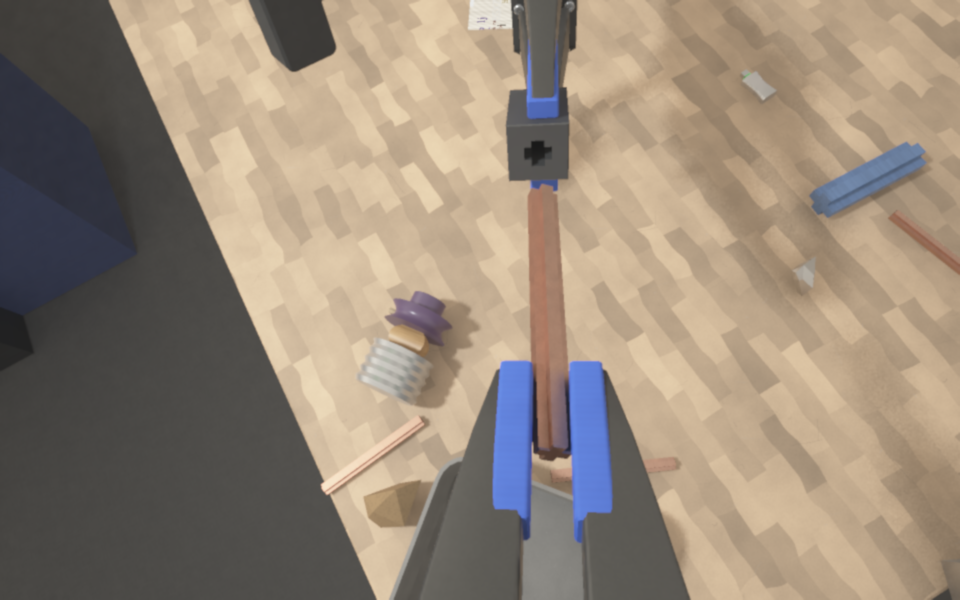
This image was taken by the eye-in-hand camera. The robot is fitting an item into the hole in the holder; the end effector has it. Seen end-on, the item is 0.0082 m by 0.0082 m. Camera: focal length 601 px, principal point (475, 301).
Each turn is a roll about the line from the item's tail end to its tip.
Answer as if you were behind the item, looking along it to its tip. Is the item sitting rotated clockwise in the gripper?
yes
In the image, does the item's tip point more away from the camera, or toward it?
away
